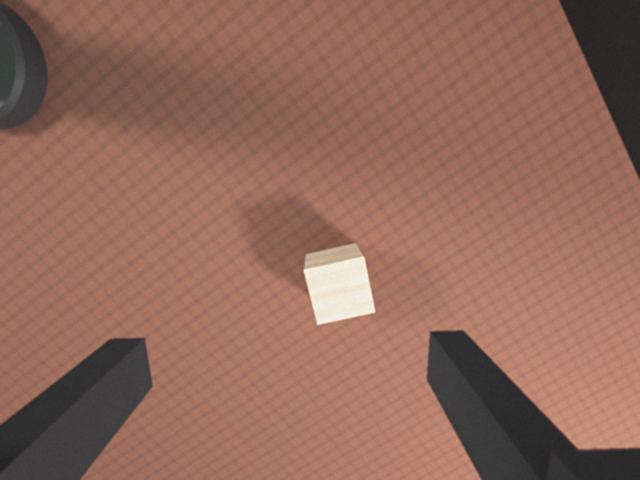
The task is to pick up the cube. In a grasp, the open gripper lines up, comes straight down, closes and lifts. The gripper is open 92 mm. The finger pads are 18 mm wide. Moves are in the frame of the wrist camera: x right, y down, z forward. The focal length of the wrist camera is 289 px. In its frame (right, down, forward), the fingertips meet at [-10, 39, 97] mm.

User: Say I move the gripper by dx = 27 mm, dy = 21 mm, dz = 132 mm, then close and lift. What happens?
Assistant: It slips out as the fingers close.

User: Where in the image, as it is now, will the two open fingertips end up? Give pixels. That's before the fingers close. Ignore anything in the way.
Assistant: [283, 317] and [399, 314]

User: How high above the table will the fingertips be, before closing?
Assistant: 23 mm

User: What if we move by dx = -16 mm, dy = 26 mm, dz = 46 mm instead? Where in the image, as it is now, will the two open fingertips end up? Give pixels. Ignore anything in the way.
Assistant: [173, 374] and [359, 369]

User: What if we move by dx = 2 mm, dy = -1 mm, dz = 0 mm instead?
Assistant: [159, 356] and [432, 350]
